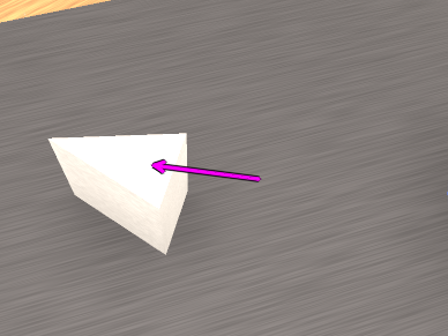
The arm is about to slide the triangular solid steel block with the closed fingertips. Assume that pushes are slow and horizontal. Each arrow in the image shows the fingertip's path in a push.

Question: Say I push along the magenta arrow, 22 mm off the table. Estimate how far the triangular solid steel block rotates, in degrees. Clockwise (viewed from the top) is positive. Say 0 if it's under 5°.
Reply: -45
